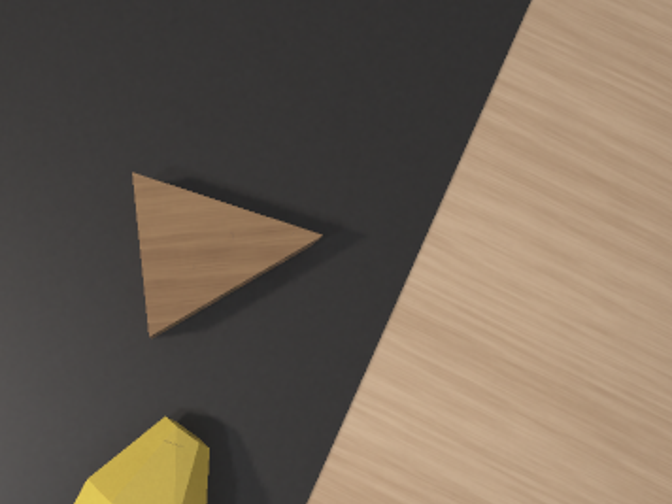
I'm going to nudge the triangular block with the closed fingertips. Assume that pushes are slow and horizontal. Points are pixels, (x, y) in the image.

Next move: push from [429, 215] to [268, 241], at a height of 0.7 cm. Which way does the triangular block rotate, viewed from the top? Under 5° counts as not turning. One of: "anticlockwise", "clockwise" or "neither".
neither
